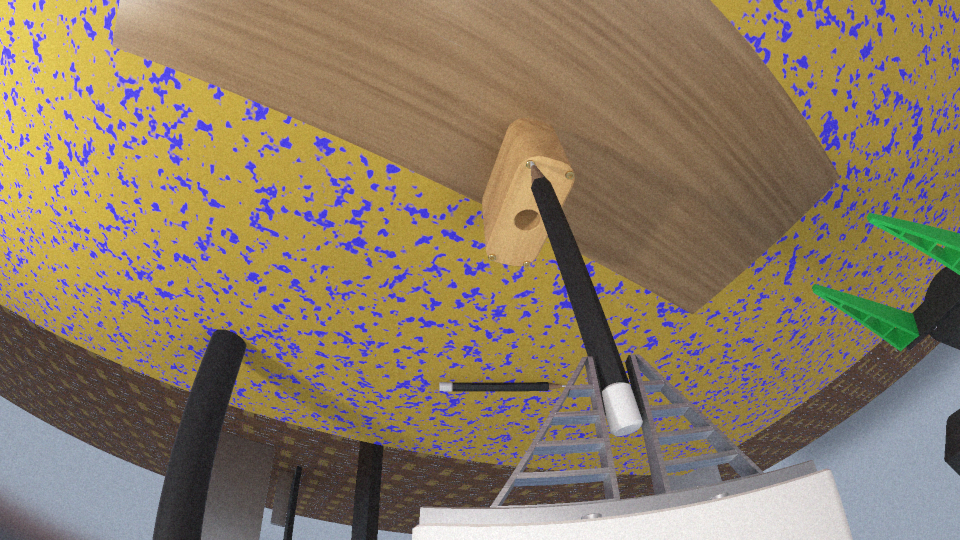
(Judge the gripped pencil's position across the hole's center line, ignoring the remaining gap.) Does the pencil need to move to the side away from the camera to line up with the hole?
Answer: Yes

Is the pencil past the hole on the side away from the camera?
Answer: No

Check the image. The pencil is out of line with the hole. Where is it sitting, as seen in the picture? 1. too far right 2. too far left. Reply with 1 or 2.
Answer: 1

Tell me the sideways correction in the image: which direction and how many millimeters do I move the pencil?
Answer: Left, 10.0 mm

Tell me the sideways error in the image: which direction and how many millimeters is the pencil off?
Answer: Right, 10.0 mm

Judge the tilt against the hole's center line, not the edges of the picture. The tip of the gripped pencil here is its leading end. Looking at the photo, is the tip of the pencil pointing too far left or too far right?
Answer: It's pointing too far left.

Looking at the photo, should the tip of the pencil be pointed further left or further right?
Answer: It should be pointed further right.

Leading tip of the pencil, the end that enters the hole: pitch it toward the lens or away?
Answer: Away

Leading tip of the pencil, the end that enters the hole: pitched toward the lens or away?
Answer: Toward the lens
